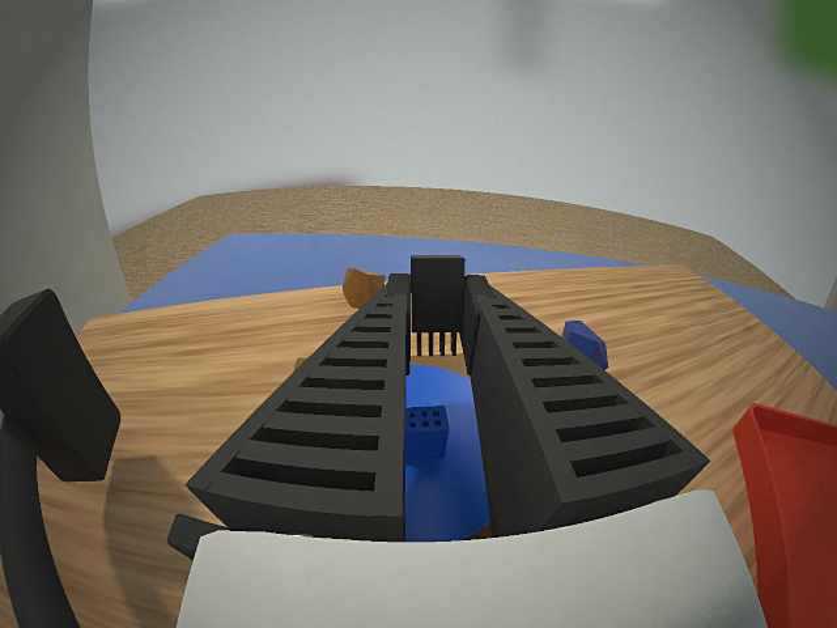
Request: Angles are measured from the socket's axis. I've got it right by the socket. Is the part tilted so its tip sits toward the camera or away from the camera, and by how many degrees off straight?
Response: Tip toward the camera, 17°
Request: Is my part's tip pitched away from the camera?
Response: No.
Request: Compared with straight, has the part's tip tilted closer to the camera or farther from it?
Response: Closer to the camera.
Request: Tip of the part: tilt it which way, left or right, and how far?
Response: 3° to the left
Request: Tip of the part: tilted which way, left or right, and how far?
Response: 3° to the right
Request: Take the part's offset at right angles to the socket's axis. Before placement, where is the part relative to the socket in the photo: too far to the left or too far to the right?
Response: It's too far to the right.
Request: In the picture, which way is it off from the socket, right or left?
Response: right
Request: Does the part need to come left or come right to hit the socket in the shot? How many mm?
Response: Left, 3.9 mm
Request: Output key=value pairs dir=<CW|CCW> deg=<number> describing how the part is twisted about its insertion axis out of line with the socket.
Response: dir=CW deg=4
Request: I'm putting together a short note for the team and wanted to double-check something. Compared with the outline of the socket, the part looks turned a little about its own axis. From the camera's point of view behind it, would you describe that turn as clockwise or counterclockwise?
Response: Clockwise
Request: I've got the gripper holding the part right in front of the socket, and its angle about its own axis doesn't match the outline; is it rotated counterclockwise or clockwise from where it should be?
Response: It's rotated 4° clockwise from where it should be.
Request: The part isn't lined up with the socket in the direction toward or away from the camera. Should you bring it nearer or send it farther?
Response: Nearer
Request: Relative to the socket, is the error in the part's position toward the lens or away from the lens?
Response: Away from the lens
